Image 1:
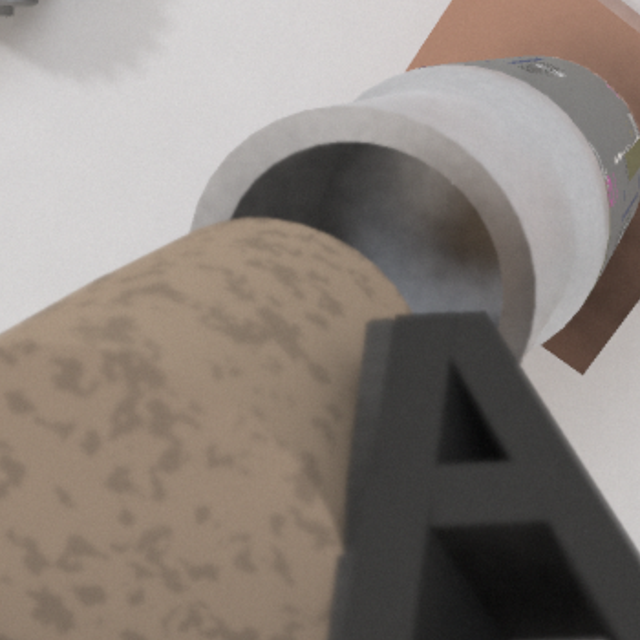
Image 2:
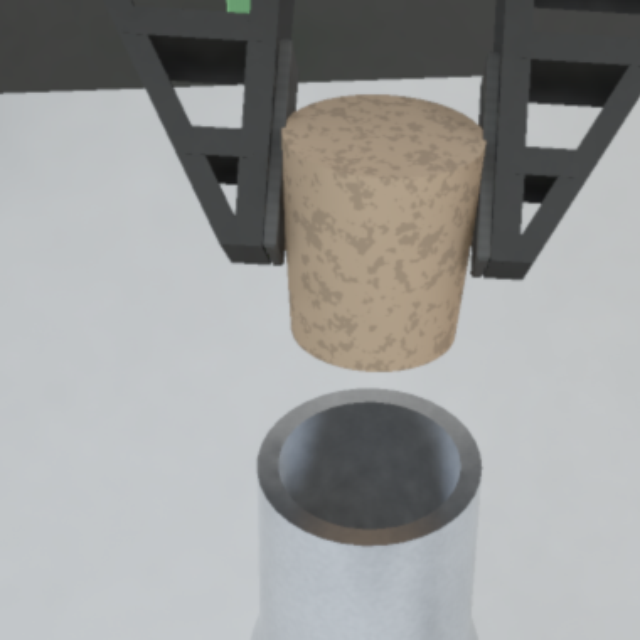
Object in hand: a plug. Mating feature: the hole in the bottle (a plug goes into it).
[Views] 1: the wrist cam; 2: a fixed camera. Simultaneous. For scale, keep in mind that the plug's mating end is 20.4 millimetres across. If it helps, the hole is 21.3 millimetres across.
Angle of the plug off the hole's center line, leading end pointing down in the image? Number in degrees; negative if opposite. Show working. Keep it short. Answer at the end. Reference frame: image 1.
Leading end at [280, 362]
20 mm back along its center line: [142, 523]
If it were straight, that would be at [136, 467]
The difference has a component of 59.2 px down in the image
At about 20.02 px/mm, that's 59.2 / 20.02 = 3.0 mm
Its back end leans asin(3.0 / 20) = 9° that way, so its leading end points up in the image
Answer: -9
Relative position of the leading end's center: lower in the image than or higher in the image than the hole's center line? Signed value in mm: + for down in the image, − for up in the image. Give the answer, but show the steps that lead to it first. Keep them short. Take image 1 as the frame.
Leading end at [280, 362], hole at [362, 284]
Gap along the axis ≈ 19.2 mm
Pushed straight in, it lands at [365, 301]
Its miss has a component of 16.7 px down in the image
Scale that way ≈ 13.02 px/mm
Offset = 16.7 / 13.02 = 1.3 mm
Answer: 1.3
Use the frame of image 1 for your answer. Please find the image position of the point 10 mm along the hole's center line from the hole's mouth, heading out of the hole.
[322, 311]
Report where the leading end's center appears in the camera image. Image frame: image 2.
[373, 328]
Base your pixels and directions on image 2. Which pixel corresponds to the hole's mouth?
[369, 462]
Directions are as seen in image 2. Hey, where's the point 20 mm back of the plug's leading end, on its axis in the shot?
[382, 166]
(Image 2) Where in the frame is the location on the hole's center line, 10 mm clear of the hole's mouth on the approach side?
[371, 398]
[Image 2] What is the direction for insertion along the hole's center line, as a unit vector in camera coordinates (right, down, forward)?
[-0.05, 0.84, 0.54]
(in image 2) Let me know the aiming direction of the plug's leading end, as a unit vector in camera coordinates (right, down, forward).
[-0.07, 0.91, 0.41]
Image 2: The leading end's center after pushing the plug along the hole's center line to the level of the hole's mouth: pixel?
[370, 455]
